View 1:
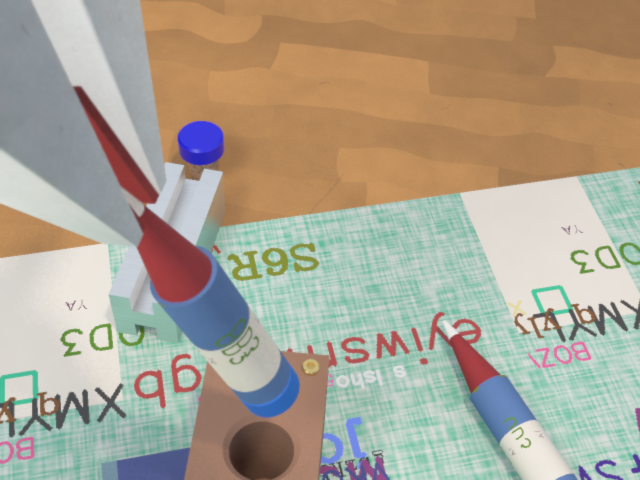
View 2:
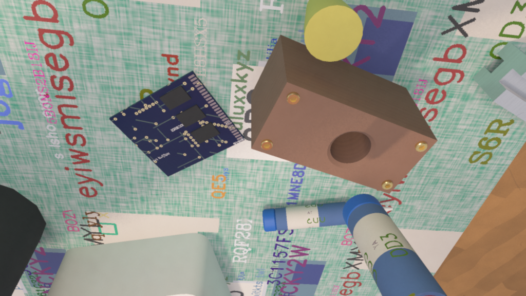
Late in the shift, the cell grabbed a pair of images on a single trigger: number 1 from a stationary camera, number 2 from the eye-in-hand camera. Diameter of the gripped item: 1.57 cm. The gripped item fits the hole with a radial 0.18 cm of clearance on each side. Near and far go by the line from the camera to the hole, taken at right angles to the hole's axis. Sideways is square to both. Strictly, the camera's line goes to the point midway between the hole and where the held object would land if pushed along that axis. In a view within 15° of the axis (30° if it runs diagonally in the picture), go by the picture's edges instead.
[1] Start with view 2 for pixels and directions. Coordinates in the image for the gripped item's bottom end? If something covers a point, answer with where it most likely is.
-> (360, 210)
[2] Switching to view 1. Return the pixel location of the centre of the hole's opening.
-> (261, 447)
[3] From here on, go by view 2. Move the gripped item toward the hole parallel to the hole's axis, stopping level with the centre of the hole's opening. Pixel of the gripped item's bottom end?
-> (345, 155)
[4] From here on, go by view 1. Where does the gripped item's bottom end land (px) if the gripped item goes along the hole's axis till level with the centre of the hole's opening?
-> (273, 452)
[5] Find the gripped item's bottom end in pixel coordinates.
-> (272, 391)
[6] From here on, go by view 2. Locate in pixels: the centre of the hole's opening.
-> (351, 150)
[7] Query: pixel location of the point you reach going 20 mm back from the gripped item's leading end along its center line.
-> (377, 237)
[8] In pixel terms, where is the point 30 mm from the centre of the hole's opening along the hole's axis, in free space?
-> (365, 196)
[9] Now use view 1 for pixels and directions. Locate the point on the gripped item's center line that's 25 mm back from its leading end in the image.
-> (238, 347)
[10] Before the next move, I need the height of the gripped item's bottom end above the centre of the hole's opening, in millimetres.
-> 34.6
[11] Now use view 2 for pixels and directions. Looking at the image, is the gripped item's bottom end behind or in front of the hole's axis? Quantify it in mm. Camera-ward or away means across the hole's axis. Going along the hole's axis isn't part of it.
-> 1.8 mm behind
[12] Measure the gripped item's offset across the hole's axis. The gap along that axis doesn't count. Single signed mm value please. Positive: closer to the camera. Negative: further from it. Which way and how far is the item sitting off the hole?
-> -1.8
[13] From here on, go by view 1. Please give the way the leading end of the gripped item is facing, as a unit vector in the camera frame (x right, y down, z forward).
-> [0.29, 0.56, 0.78]
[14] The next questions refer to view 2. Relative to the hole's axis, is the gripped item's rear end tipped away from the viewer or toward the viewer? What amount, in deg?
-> 17° toward
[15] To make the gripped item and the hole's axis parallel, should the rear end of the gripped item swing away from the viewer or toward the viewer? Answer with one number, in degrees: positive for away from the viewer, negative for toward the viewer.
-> 17
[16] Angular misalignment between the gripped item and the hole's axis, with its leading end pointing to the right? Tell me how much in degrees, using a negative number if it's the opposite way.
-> -9
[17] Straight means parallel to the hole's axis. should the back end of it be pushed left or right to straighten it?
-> left
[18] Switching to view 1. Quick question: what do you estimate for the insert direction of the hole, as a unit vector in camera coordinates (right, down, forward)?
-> [-0.03, 0.64, 0.77]
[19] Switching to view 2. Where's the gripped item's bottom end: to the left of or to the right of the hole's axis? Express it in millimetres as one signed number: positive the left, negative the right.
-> 3.4
